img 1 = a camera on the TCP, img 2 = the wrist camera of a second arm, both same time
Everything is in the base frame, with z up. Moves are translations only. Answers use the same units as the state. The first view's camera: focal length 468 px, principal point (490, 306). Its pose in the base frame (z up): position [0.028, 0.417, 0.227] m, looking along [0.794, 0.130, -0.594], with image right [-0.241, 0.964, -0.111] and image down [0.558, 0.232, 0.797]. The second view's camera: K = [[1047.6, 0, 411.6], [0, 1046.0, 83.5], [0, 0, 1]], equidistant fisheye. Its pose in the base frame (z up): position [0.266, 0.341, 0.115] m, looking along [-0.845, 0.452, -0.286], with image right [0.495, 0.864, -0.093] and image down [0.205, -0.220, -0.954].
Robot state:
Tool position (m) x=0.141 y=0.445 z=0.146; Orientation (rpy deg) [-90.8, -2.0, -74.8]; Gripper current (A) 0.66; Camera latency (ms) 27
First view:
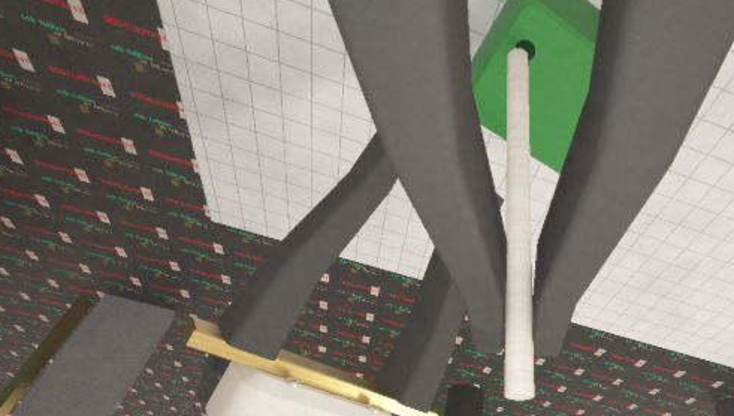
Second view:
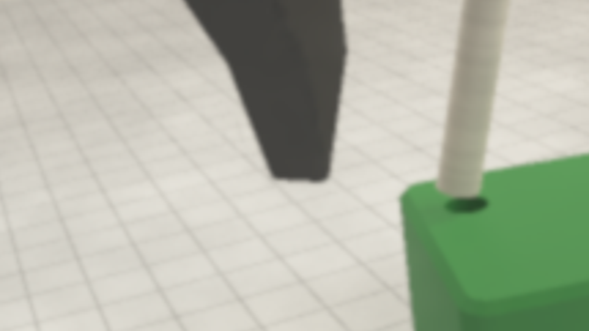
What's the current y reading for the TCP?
0.445

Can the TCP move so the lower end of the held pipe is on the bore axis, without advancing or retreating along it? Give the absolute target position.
x=0.140 y=0.447 z=0.146
